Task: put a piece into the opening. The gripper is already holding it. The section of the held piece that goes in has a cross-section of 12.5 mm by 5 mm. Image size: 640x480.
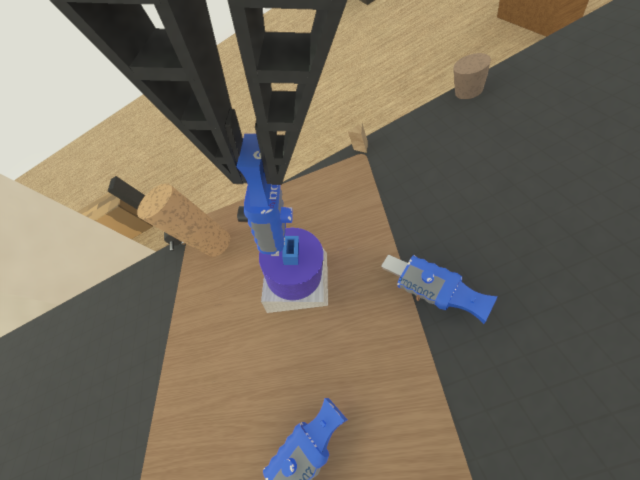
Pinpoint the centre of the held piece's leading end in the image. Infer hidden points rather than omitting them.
[276, 248]
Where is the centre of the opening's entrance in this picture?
[290, 246]
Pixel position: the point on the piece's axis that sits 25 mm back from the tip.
[271, 228]
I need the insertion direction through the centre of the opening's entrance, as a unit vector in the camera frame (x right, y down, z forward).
[-0.04, 0.51, 0.86]
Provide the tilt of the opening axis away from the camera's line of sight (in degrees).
30
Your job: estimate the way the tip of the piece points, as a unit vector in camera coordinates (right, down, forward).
[-0.03, 0.50, 0.86]
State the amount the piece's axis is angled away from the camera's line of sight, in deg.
29
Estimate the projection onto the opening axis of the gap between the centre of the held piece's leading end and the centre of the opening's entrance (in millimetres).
22.8
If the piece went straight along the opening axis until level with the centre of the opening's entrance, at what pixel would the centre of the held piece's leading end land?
[279, 262]
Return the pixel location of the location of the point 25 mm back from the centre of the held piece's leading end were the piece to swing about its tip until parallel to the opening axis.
[271, 228]
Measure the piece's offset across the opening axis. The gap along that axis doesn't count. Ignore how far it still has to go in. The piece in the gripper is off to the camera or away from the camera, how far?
To the camera, 12.4 mm.
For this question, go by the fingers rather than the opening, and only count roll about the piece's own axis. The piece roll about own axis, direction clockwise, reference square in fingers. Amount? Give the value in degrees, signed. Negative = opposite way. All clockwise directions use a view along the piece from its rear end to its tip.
1
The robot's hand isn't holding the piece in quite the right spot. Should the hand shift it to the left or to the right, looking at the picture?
It should shift it to the right.
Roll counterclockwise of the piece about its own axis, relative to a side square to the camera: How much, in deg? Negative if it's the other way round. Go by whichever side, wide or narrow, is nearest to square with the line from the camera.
-17
